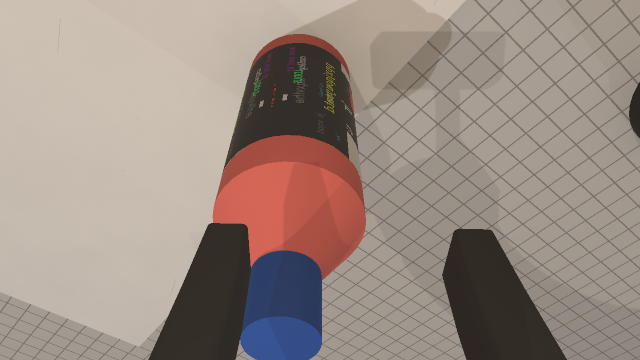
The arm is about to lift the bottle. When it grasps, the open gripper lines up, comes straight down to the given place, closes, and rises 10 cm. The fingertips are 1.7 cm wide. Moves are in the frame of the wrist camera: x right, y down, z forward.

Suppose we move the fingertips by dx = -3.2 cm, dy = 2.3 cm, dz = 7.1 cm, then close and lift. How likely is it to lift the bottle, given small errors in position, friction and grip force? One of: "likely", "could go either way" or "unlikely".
could go either way

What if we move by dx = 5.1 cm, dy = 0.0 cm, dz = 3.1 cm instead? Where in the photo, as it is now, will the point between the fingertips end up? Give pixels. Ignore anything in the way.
(507, 237)

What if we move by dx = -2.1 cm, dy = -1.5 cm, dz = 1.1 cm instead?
(270, 191)
